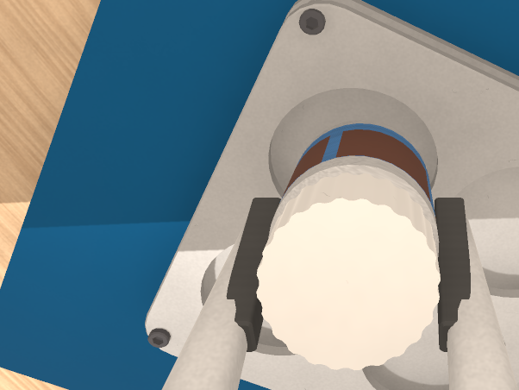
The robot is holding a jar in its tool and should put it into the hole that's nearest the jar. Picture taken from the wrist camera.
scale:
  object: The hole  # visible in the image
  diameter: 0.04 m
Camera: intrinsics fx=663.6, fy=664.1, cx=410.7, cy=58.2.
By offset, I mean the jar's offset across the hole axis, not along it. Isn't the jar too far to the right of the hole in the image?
Yes
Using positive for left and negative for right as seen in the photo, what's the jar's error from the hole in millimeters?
-2.6 mm
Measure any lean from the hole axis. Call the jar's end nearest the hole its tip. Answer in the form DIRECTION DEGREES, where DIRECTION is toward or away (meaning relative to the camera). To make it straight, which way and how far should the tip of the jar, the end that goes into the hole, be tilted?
toward 15
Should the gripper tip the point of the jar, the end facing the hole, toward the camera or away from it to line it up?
Toward the camera
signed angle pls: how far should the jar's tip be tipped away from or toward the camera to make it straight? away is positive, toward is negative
-15°
